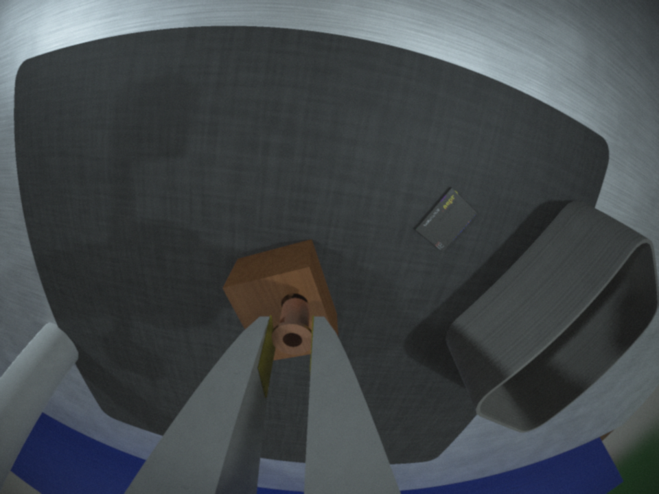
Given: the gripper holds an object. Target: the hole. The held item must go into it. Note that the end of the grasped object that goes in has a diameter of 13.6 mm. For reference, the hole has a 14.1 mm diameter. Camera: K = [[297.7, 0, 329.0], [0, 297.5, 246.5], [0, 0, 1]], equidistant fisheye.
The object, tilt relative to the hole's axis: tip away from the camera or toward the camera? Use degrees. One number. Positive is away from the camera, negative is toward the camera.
0
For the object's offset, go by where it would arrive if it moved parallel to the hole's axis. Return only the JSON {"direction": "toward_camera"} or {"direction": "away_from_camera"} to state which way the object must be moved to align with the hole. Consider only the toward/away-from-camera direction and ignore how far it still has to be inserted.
{"direction": "away_from_camera"}
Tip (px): (296, 309)
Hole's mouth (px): (294, 304)
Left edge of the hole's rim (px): (281, 302)
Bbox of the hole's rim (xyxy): [281, 293, 308, 315]
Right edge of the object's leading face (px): (309, 311)
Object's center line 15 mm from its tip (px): (293, 329)
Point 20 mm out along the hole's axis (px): (291, 330)
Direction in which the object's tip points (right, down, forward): [-0.02, -0.43, 0.90]
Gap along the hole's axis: 6 mm
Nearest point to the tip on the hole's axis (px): (293, 312)
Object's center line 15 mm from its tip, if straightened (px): (293, 329)
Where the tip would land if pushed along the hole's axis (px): (297, 302)
